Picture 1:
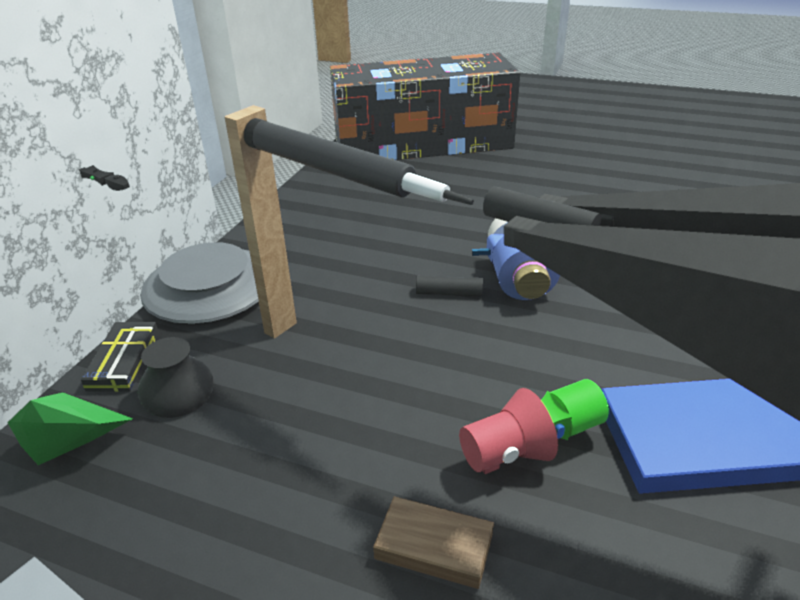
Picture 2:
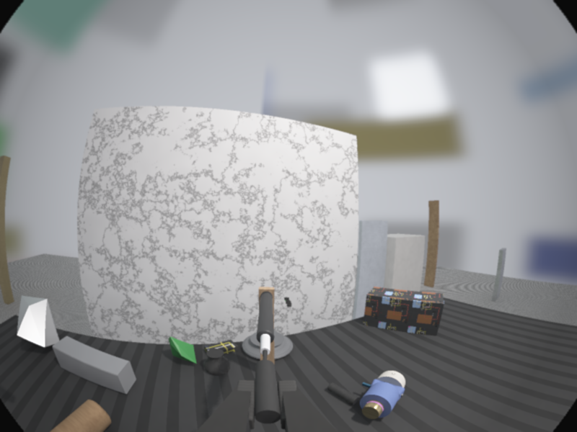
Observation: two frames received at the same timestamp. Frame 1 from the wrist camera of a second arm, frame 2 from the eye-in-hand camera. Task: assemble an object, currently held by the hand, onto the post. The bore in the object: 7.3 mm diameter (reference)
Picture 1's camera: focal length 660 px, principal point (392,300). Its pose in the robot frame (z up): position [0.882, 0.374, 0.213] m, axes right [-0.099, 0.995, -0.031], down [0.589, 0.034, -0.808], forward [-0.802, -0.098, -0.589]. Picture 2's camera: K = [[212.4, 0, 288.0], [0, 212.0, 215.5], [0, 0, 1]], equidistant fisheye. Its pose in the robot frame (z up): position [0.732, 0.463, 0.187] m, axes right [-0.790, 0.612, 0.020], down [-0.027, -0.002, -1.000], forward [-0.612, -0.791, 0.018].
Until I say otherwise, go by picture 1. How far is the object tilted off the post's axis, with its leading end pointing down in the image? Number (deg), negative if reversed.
2

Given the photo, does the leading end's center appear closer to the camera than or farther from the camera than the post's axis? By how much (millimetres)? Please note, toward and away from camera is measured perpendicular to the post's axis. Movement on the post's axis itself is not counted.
closer, 1.1 mm

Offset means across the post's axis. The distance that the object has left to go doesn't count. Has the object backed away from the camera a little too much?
No
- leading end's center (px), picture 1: (490,200)
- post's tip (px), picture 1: (472,202)
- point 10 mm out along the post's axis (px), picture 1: (497,210)
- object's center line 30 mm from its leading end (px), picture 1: (575,224)
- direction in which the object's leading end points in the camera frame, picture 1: [-0.80, -0.32, 0.51]
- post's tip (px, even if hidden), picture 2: (264,362)
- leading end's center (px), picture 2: (265,366)
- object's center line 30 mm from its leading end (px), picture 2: (267,406)
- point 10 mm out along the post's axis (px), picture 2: (264,373)
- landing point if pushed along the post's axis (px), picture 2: (265,359)
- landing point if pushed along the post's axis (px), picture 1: (472,195)
